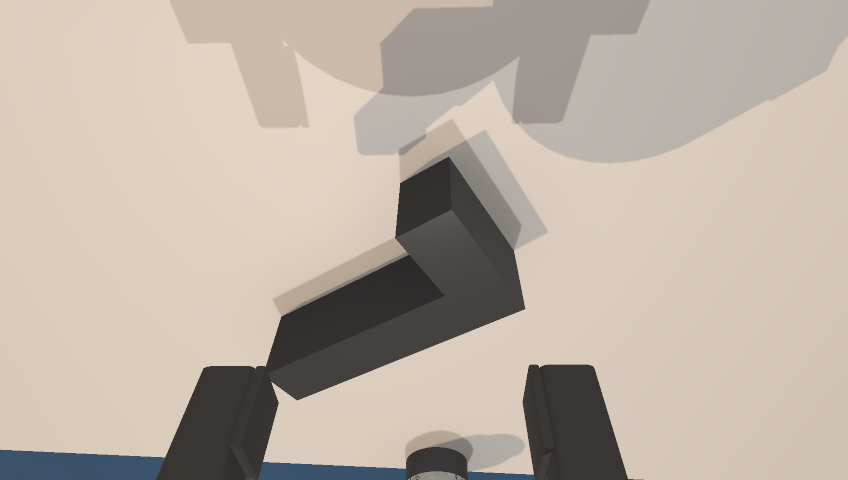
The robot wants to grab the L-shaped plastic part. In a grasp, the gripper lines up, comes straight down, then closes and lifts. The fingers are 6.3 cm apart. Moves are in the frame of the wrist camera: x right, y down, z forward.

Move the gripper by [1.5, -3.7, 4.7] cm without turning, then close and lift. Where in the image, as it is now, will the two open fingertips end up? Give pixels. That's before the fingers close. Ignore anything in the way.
[357, 238] and [540, 236]

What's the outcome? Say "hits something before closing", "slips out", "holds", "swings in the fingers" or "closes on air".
holds

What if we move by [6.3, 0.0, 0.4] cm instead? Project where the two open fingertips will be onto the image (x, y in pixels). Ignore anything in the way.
[521, 379] and [768, 378]

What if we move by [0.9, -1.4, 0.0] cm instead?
[310, 329] and [563, 327]

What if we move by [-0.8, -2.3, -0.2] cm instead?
[239, 293] and [494, 291]

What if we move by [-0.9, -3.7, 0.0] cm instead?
[236, 235] and [487, 232]

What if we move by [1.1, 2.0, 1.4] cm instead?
[327, 439] and [554, 439]

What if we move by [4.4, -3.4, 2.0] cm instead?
[445, 248] and [664, 245]

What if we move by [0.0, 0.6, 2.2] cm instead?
[295, 384] and [510, 383]

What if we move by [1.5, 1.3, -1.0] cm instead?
[325, 454] and [600, 454]
